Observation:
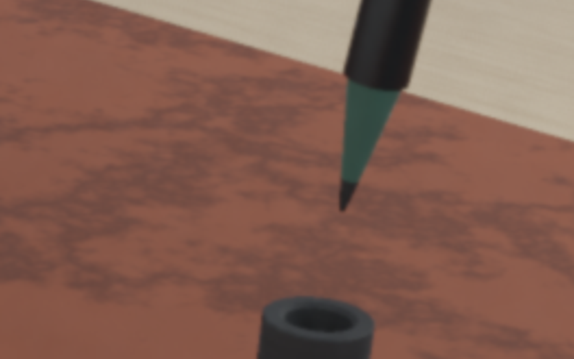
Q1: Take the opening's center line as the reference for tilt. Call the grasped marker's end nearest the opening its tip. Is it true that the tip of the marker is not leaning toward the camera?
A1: Yes
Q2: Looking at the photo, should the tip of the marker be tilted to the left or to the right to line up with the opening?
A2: To the right.
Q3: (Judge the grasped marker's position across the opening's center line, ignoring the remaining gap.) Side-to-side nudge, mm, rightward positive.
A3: -1.7 mm
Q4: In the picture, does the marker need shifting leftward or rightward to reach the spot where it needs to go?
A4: It needs shifting leftward.
